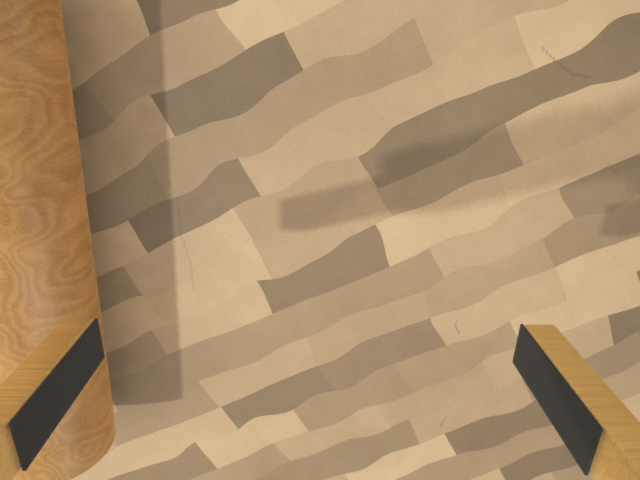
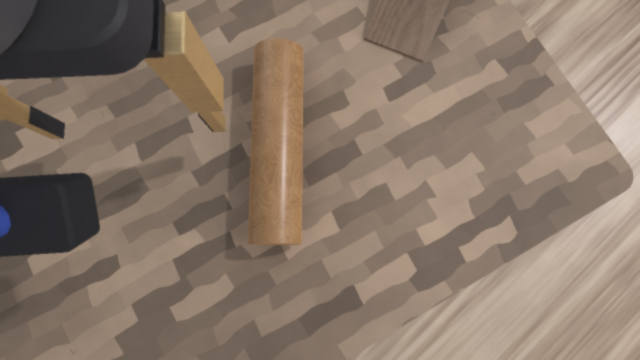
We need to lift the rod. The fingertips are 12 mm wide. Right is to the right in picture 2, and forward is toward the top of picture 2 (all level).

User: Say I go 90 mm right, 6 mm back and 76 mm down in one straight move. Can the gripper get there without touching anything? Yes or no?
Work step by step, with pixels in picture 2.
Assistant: Path of the gripper's tip: [138, 127] to [276, 160]
Height above the table: 60 mm to -17 mm
After 33 mm, a finger hits the rod at [264, 140].
Answer: No
